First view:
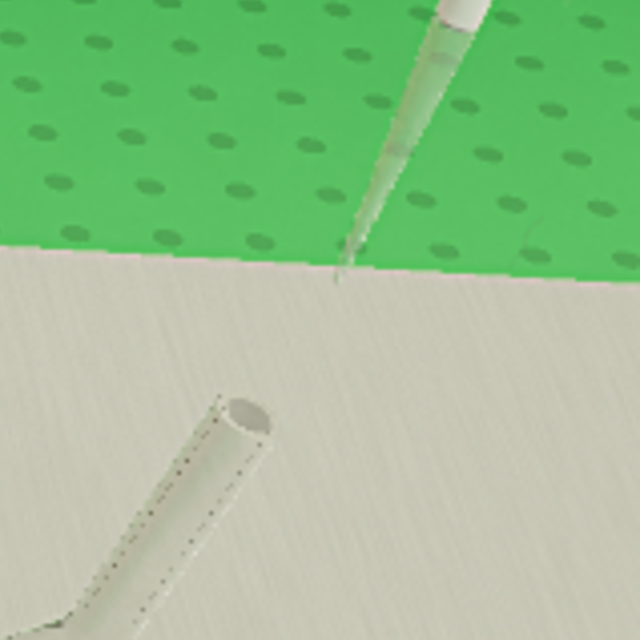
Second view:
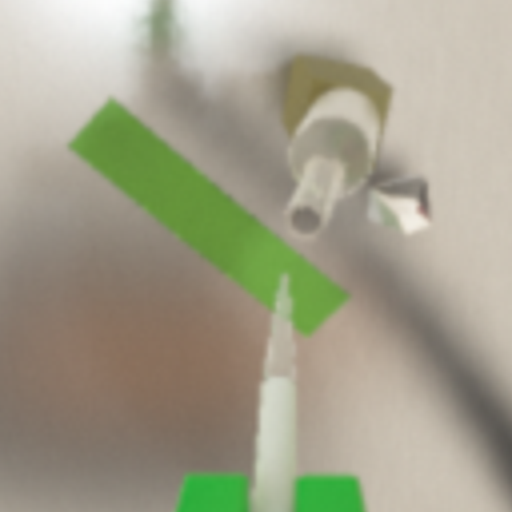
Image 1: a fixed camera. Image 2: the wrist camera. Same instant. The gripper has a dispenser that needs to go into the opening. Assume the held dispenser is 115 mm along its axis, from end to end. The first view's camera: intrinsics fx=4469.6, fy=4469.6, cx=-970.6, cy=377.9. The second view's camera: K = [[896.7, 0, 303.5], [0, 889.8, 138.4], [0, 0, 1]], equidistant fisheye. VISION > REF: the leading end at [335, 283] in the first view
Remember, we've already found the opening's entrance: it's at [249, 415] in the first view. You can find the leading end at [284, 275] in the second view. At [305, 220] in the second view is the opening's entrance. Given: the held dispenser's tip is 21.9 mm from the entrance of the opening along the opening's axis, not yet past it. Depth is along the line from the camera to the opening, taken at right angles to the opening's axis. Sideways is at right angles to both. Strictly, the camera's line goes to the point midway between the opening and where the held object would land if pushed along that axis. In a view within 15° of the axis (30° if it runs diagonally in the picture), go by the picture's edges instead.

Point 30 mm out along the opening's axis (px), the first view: [357, 260]
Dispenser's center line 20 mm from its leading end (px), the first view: [390, 163]
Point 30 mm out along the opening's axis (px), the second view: [287, 266]
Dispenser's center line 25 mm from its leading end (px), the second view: [281, 335]
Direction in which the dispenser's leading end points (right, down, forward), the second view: [0.00, -0.32, 0.95]
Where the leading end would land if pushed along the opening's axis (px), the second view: [297, 241]
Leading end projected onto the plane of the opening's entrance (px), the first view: [256, 395]
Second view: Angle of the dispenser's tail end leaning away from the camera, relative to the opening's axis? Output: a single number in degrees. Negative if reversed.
3
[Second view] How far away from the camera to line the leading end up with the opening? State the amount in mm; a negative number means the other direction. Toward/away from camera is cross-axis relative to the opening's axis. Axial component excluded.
-5.7
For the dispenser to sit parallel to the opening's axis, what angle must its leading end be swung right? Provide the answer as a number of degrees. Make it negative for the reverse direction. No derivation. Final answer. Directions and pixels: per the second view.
9
